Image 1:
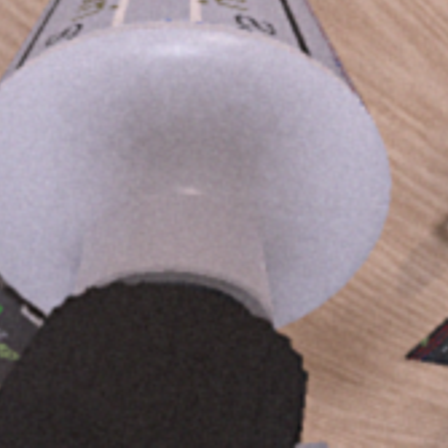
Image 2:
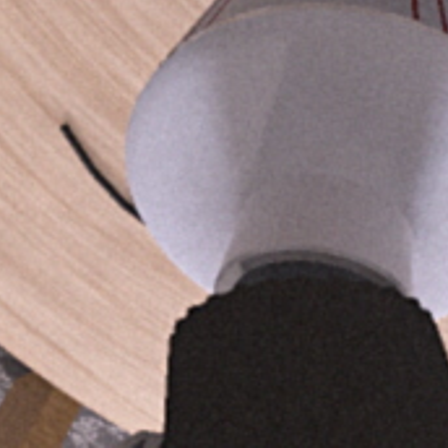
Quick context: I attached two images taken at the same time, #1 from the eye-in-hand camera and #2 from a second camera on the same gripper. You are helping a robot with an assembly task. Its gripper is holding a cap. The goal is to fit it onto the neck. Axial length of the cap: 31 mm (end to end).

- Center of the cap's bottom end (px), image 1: (170, 372)
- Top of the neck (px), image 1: (171, 333)
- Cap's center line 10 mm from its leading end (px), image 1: (149, 427)
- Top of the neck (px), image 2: (311, 314)
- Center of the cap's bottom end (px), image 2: (305, 353)
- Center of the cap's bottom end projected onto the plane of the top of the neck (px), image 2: (311, 314)
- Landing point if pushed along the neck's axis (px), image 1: (171, 333)

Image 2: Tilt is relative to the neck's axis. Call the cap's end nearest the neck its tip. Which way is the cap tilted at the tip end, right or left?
Left

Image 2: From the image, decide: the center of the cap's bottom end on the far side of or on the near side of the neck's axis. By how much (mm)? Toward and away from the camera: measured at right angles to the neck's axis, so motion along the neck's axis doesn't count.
0.0 mm

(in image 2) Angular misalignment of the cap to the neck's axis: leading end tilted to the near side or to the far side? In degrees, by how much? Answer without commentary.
Near side, 3°

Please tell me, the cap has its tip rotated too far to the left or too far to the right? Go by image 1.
Too far to the right.
